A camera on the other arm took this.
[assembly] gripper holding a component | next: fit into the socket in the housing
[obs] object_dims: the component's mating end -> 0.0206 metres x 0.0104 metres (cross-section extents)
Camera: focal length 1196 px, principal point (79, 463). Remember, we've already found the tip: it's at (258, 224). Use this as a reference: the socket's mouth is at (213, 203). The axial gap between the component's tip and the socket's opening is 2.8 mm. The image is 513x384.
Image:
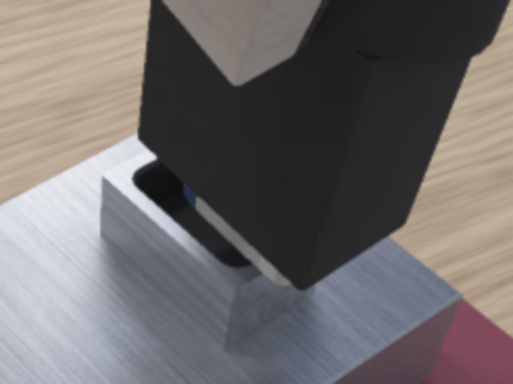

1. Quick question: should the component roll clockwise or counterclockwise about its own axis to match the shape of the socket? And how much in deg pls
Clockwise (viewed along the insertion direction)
Clockwise, 0.2°
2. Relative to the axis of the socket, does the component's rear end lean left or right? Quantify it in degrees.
Right, 1.8°
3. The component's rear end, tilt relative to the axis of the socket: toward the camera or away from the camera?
Toward
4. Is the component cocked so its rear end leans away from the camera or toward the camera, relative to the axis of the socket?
Toward
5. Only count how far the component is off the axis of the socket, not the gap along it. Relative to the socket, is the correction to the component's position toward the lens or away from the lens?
Away from the lens
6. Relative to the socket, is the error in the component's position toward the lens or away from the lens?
Toward the lens
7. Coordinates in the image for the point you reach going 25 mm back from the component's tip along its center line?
(292, 79)
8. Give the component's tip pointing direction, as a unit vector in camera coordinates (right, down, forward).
[-0.03, 0.49, 0.87]
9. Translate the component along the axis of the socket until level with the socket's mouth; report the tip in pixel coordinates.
(255, 239)
